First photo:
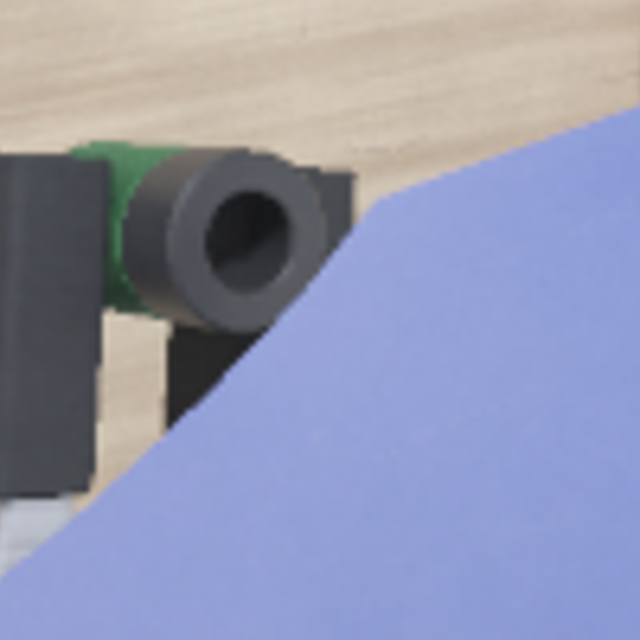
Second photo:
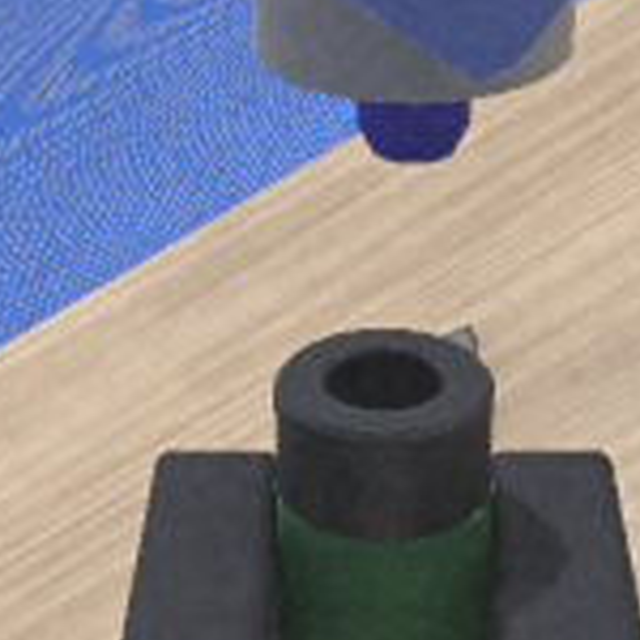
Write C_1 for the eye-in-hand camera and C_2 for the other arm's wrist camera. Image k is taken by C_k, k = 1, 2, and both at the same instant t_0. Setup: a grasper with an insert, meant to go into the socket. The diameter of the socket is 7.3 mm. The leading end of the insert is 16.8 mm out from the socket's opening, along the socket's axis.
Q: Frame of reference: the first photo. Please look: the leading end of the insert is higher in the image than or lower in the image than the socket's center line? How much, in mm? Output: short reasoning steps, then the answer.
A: Tip at (401, 309), socket at (252, 242)
Gap along the axis ≈ 16.8 mm
Pushed straight in, it lands at (268, 289)
Its miss has a component of 44.7 px toward the bottom of the picture
Scale that way ≈ 13.83 px/mm
Offset = 44.7 / 13.83 = 3.2 mm
Answer: 3.2 mm lower

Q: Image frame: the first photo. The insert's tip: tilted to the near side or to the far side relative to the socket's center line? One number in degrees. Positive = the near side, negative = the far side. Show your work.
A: If it were straight, the insert would be seen about 36° from end-on
It's seen about 35° from end-on
Its back end leans 36 - 35 = 1° to the near side, so its tip points to the far side
Answer: -1

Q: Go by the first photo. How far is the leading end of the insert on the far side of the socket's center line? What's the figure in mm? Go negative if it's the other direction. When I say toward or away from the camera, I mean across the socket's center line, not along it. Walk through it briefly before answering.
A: The first photo: tip at (401, 309), socket at (252, 242)
The second photo: tip at (413, 146), socket at (384, 377)
Let g be the gap along the axis, d the offset away from the first photo's camera, and s the offset downward in the first photo
s ≈ 3.2 mm
In the first photo it looks 10.4 mm out along the axis: 0.52 g + 0.85 d - 0.02 s = 10.4
In the second photo it looks 12.9 mm out along the axis: 0.87 g - 0.05 d - 0.5 s = 12.9
Solving: g = 16.8 mm, d = 2.0 mm
Answer: 2.0
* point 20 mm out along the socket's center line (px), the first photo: (411, 261)
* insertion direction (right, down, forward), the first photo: [-0.64, 0.00, 0.77]
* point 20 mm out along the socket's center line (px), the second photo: (384, 70)
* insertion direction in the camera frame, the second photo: [0.00, 0.90, 0.43]
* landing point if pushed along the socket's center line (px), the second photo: (411, 406)

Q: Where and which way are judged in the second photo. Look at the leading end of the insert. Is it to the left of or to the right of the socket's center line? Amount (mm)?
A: 1.7 mm right

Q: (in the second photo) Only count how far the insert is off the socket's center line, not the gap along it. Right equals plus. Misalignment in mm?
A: 1.7 mm
